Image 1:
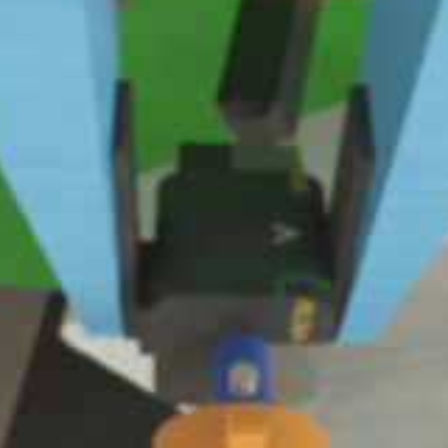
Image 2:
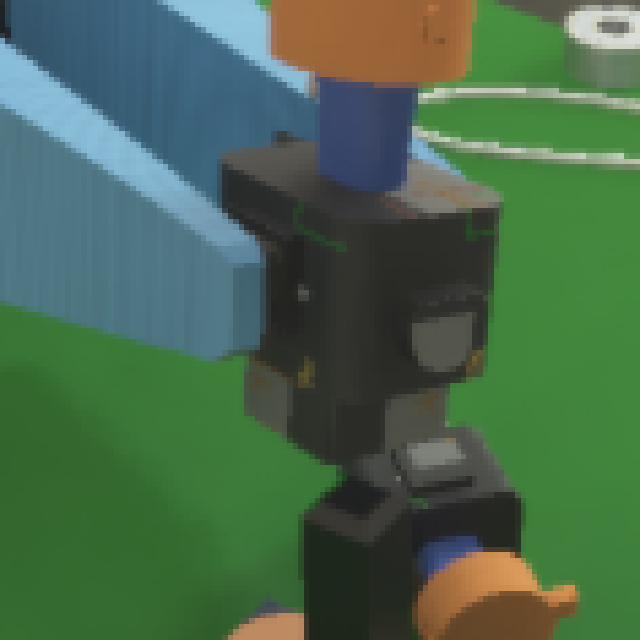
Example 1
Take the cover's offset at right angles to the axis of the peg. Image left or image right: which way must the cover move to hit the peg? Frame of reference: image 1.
Image right
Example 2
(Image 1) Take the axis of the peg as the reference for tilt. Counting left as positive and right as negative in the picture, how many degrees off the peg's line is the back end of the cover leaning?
-10°
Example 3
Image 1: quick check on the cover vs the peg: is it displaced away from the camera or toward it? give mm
toward the camera, 1 mm
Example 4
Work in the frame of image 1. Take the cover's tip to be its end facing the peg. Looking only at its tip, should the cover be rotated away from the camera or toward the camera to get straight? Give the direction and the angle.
Toward the camera, 9°
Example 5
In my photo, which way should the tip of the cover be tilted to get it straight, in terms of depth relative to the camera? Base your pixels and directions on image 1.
Toward the camera
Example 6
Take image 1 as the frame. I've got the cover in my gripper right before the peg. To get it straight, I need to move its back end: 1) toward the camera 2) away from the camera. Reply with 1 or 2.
2
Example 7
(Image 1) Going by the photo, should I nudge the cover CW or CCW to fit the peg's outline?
Nudge it 21° CCW.
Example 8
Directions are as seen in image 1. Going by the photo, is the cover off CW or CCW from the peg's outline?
It's off 21° CW.
